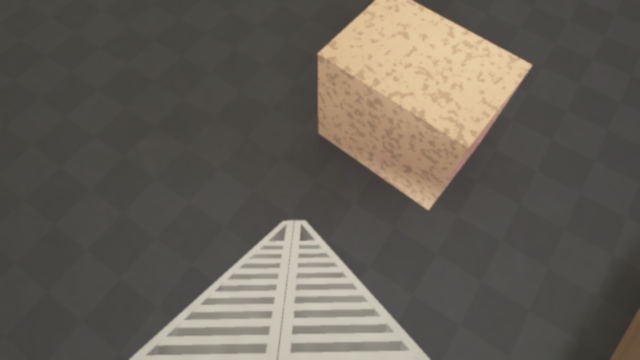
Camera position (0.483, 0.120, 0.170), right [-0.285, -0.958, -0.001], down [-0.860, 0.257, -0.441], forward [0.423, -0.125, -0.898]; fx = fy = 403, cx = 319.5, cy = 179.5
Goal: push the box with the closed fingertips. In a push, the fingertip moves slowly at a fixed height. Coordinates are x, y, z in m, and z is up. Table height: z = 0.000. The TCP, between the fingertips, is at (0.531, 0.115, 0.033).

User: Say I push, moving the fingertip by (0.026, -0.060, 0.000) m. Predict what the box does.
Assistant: It slides, and turns counterclockwise by about 20° (seen from above).

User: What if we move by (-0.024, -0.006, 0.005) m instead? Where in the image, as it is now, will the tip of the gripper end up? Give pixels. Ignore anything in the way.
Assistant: (331, 287)

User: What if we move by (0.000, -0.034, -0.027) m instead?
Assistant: (375, 229)

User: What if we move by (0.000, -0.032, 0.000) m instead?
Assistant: (380, 206)

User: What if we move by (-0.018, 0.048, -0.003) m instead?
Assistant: (166, 322)
